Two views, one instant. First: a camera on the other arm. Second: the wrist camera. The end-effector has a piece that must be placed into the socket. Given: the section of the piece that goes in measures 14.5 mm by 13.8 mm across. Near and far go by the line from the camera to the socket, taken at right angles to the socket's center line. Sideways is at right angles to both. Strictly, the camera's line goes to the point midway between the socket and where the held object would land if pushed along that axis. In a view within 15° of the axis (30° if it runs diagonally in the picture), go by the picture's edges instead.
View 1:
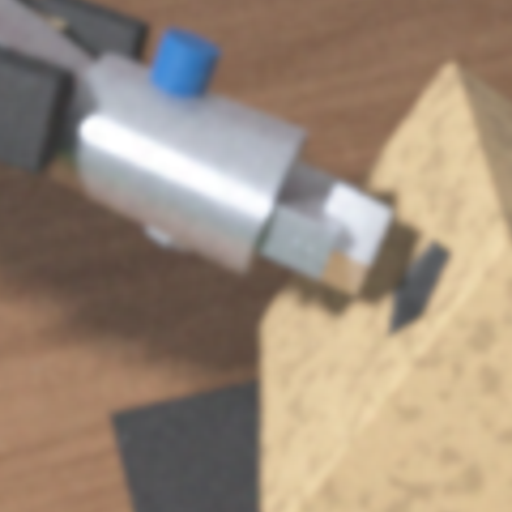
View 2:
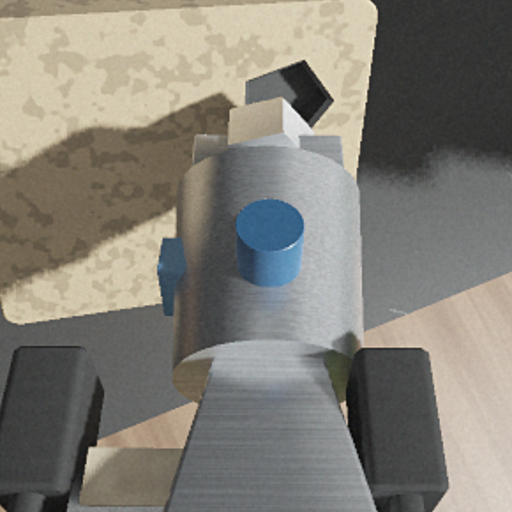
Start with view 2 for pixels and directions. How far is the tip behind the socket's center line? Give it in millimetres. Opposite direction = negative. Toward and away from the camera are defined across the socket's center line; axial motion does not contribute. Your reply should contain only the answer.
-2.2

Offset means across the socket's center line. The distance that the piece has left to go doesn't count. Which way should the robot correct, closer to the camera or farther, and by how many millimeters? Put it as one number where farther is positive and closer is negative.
+2.2 mm

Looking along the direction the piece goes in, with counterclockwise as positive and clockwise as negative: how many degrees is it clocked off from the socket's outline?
3°

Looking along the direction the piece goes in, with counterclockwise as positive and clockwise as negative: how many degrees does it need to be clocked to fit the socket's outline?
-3°

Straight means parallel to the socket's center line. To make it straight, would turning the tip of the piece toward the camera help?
No

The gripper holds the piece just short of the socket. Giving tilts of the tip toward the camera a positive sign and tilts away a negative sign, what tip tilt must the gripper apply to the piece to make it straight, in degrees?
-5°

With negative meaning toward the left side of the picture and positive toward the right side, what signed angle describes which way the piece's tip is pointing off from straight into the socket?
+17°

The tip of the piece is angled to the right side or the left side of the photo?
It is angled to the right side.
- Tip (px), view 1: (375,248)
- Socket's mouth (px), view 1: (417,287)
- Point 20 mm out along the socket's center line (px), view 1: (301,220)
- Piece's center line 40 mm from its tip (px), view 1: (119,132)
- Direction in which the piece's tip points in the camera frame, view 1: [0.90, 0.39, 0.18]
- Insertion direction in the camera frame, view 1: [0.78, 0.42, 0.46]
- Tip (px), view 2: (267,128)
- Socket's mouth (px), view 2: (285,105)
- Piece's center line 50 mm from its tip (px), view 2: (268,417)
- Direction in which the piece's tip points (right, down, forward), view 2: [0.00, -0.71, 0.70]
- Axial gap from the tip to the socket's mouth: 6.9 mm
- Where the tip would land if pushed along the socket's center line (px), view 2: (257,107)
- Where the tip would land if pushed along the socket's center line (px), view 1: (414,271)
